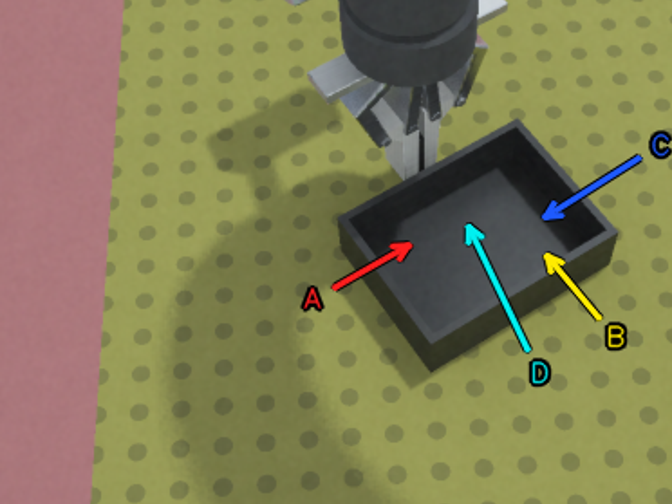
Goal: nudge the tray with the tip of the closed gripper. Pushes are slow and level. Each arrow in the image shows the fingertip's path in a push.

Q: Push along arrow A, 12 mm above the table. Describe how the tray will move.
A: It slides, and turns clockwise by about 5° (seen from above).
